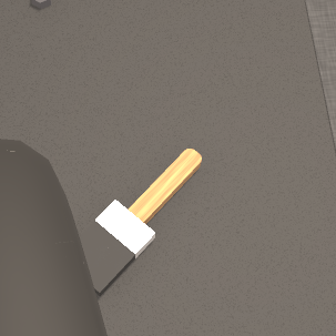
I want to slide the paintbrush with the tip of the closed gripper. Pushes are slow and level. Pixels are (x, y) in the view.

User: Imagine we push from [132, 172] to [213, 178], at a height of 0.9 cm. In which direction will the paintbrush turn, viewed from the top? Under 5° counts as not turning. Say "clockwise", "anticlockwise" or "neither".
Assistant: clockwise
